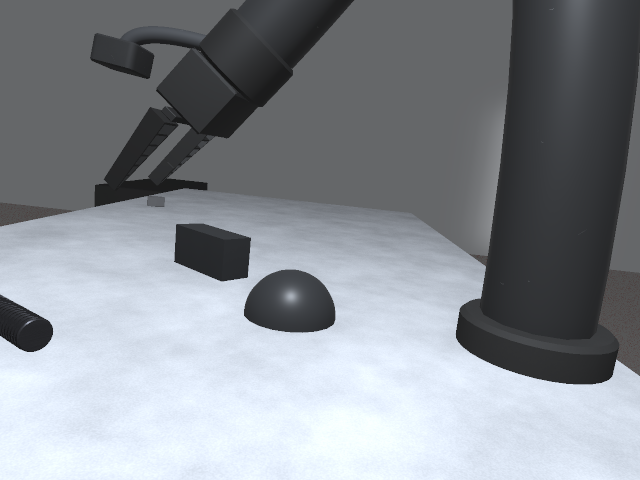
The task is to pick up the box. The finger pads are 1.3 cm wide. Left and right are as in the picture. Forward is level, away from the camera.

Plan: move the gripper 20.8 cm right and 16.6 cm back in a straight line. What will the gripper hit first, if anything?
Nothing
